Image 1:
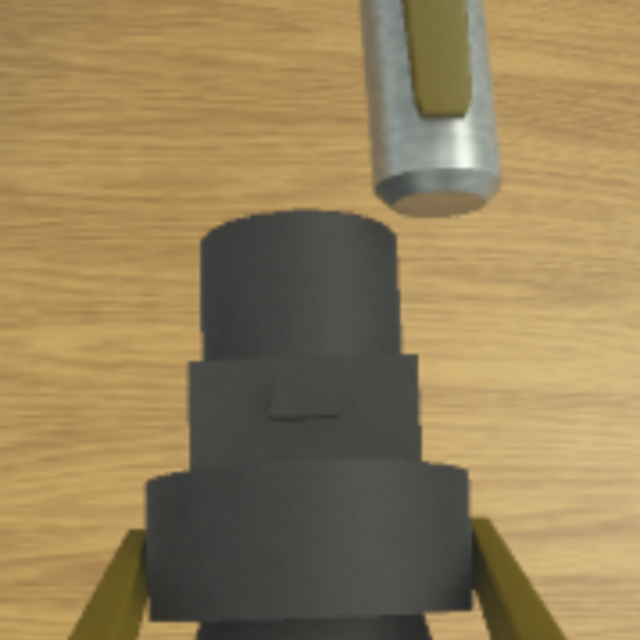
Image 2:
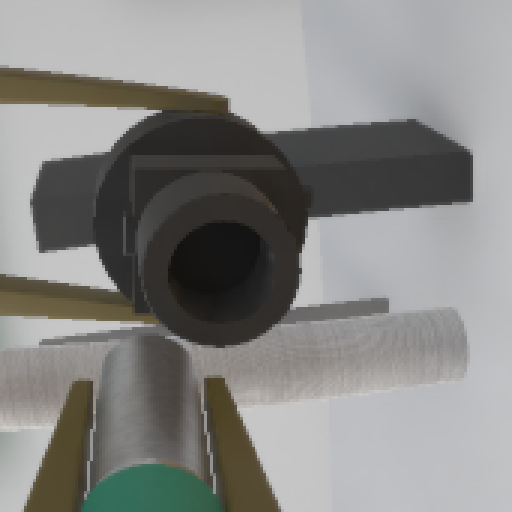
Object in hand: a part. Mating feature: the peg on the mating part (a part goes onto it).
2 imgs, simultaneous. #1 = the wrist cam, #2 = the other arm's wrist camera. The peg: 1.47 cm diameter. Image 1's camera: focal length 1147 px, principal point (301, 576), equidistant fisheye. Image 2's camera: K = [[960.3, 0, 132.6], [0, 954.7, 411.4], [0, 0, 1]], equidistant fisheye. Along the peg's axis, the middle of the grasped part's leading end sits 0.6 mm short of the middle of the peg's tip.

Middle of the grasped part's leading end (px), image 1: (298, 241)
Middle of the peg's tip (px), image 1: (439, 205)
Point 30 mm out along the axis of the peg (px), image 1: (457, 470)
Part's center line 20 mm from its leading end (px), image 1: (304, 403)
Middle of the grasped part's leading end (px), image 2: (222, 273)
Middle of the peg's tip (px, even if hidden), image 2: (147, 375)
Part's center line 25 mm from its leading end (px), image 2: (204, 229)
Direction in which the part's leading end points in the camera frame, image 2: [0.04, 0.43, -0.90]
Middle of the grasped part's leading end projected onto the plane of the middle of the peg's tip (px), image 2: (222, 274)
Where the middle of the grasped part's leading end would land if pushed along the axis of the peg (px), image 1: (297, 236)
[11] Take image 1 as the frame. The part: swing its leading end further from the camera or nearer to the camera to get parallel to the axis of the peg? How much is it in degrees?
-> 2.3 degrees nearer
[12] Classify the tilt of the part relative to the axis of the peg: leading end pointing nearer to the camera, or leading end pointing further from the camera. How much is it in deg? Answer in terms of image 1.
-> 2.3 degrees further
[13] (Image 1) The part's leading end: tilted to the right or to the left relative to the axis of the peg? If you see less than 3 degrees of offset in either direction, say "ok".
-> ok
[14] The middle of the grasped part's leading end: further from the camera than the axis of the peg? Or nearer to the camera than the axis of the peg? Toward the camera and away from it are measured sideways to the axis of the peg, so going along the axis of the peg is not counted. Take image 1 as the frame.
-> Further
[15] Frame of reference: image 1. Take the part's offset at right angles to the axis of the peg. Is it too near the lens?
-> No
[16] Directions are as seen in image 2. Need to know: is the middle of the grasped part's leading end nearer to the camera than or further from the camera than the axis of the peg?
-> Nearer
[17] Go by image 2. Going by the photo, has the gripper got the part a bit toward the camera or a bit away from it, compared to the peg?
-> A bit toward the camera, 14 mm.
